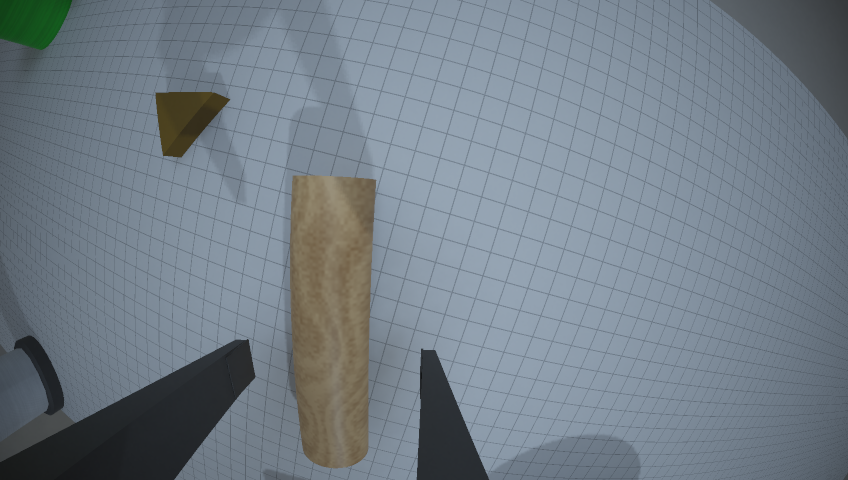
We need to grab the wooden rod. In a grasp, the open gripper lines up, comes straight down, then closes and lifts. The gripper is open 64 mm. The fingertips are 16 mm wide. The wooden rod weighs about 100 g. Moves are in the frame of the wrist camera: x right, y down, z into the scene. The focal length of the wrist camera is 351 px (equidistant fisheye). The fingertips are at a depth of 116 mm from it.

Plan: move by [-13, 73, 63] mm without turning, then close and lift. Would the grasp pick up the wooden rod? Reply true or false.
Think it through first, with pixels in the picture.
Open fingertips: [294, 434] and [399, 443]
Their height above the table: 12 mm
Way in: clear.
The fingers overlap it by 26 mm from their tips.
Width at the pads: 37 mm
Once gripped, the pads press on it head-on.
Weight: about 100 g
Center of mass: [330, 332], 72 mm horizontally from the middle of where it's gripped
The pads can hold that.
Answer: true

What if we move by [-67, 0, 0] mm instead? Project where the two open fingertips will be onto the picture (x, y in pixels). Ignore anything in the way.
[133, 338] and [243, 357]

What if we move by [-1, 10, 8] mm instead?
[260, 375] and [418, 386]
